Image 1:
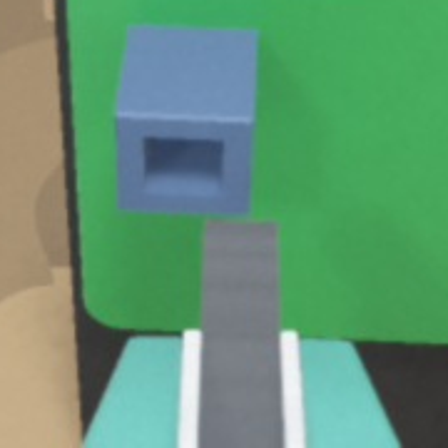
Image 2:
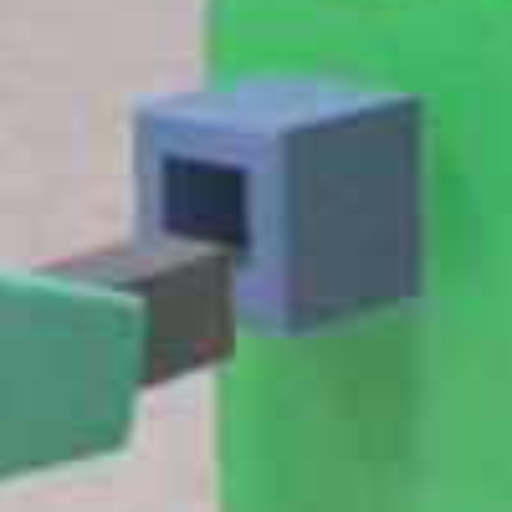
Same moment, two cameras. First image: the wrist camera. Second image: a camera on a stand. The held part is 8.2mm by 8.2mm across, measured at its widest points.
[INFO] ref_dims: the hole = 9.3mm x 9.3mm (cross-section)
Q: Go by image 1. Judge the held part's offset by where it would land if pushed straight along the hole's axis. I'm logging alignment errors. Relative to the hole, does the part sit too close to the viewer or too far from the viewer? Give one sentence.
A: It sits too far from the viewer.

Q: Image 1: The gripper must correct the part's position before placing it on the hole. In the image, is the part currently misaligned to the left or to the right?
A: To the right

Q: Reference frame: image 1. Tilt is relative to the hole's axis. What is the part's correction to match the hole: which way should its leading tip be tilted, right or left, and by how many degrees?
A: Right, 2.2 degrees
